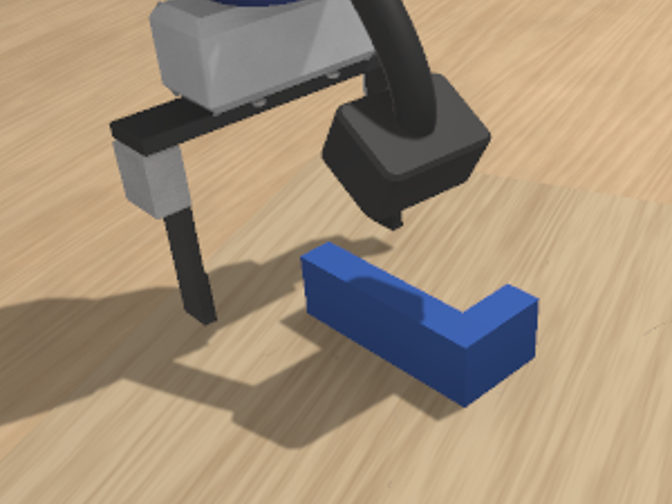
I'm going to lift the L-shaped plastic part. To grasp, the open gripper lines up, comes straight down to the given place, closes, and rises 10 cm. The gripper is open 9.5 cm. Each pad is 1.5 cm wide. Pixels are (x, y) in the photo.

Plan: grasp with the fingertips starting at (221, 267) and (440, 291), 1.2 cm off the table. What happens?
It slips out as the fingers close.
